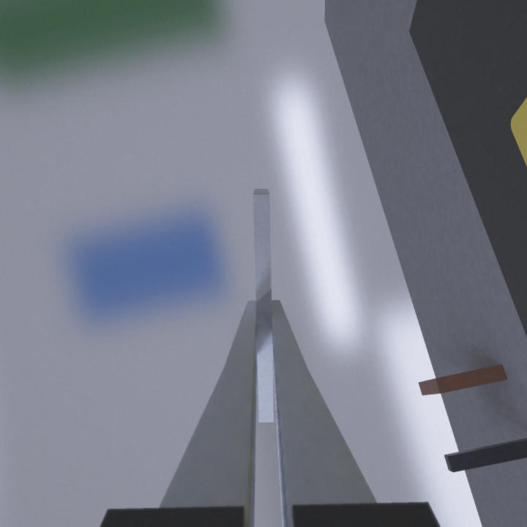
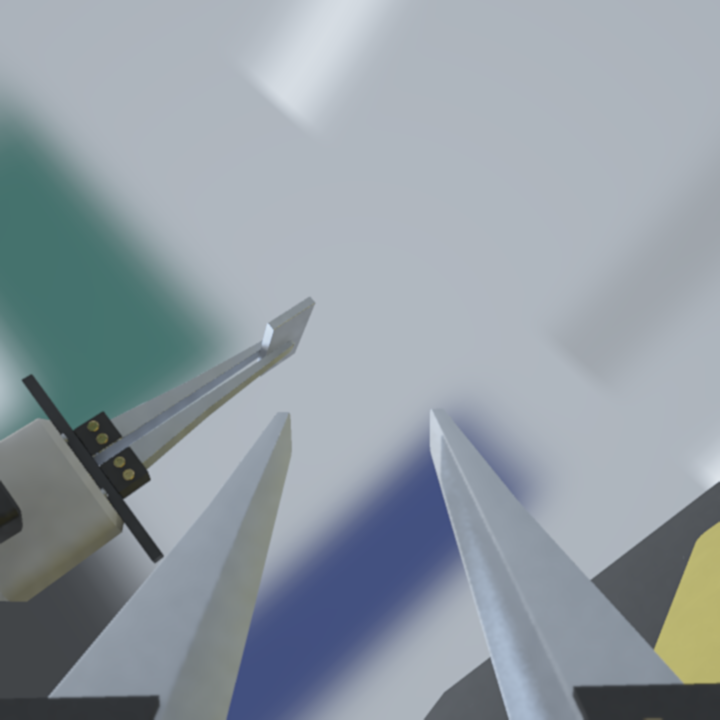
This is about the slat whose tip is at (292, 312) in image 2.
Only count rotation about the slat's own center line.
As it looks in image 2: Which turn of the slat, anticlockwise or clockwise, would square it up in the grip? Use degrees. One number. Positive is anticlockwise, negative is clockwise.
0
